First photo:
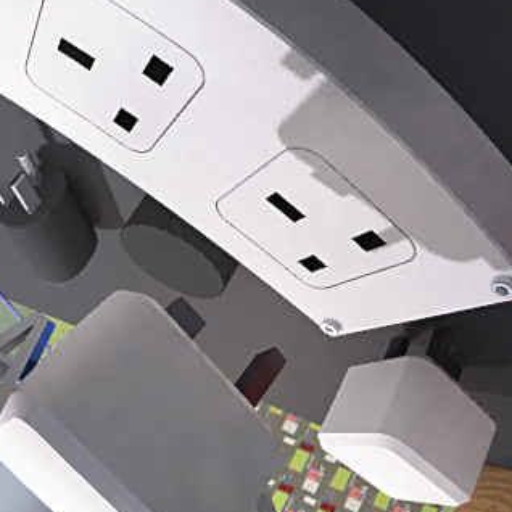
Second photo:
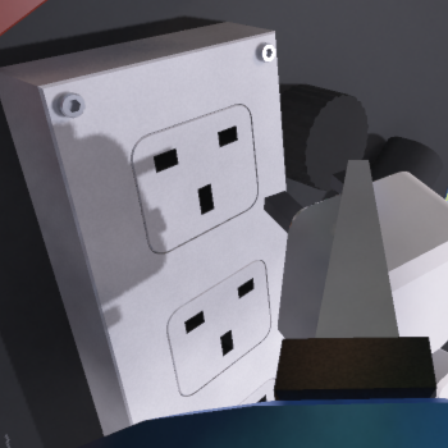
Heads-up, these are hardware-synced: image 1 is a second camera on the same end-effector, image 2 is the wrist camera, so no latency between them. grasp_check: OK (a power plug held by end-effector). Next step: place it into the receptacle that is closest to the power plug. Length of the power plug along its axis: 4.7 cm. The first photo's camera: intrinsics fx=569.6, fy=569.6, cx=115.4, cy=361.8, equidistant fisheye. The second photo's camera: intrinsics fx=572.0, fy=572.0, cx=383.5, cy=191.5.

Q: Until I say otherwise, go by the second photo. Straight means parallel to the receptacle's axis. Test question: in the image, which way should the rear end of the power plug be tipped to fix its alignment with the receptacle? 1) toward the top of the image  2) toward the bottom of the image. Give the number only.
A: 1
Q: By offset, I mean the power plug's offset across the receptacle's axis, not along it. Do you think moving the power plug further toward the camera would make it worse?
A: No
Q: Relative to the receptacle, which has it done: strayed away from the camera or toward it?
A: away
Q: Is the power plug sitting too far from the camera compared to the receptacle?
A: Yes
